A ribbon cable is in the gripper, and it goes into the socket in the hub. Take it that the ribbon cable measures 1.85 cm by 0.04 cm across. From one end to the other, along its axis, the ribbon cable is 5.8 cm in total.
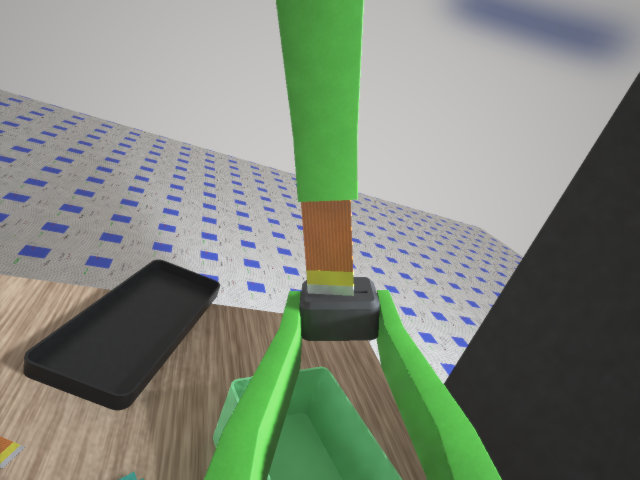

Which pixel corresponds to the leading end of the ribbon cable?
(330, 294)
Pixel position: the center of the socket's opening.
(342, 291)
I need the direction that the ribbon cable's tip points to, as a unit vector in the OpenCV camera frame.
[0.06, 0.95, 0.32]
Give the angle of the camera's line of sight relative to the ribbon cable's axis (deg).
63.0 degrees
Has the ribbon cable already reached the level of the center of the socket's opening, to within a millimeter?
yes
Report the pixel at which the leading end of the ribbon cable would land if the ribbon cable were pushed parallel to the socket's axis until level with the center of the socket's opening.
(330, 296)
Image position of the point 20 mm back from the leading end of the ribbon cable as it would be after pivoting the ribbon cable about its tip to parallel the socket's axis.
(330, 246)
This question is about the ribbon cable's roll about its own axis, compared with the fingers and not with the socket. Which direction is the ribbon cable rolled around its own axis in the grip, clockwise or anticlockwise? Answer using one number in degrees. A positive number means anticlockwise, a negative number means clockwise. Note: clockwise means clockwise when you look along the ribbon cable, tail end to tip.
-12.9
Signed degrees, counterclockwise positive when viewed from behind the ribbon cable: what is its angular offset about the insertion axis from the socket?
-12.9
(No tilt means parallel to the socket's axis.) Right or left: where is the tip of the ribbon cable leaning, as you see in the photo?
right
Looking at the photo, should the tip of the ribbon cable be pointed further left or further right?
It should be pointed further left.
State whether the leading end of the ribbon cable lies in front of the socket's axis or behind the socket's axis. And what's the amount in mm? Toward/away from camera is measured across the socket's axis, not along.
in front, 3.7 mm
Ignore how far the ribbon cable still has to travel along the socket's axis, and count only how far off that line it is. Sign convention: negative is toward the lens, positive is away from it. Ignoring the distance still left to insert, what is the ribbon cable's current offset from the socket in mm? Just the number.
-3.7
